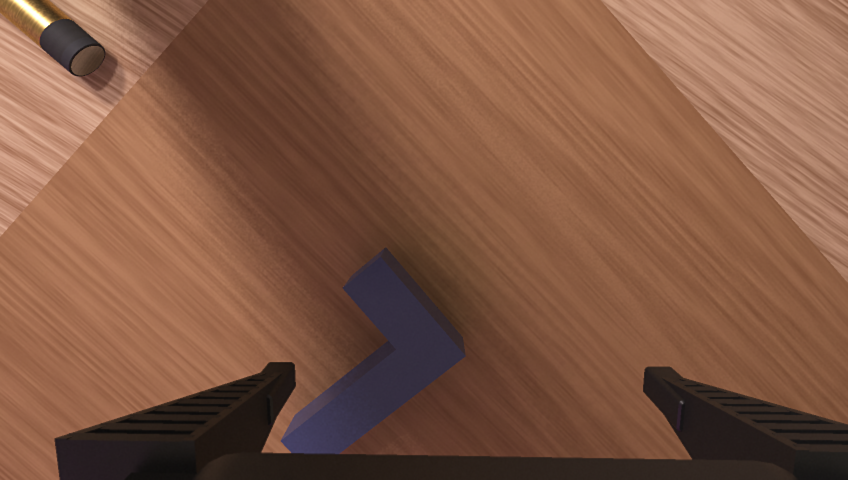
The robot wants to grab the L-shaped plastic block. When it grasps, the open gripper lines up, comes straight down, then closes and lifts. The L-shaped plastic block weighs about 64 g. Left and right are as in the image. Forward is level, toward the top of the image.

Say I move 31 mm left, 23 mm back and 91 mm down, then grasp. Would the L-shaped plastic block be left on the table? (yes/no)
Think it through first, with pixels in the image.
Open fingertips: (286, 339) and (495, 341)
Their height above the table: 10 mm
Way in: clear.
The fingers overlap it by 15 mm from their tips.
Width at the pads: 36 mm
Once gripped, the pads press on it about 20° from head-on.
Weight: about 64 g
Center of mass: (379, 362), 23 mm horizontally from the middle of where it's gripped
The pads can hold that.
Answer: no

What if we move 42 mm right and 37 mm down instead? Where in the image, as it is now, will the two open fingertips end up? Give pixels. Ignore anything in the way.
(438, 332) and (717, 335)

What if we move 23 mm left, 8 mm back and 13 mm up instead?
(199, 423) and (574, 429)

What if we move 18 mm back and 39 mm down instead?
(326, 374) and (595, 377)

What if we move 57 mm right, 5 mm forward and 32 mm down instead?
(479, 323) and (768, 326)
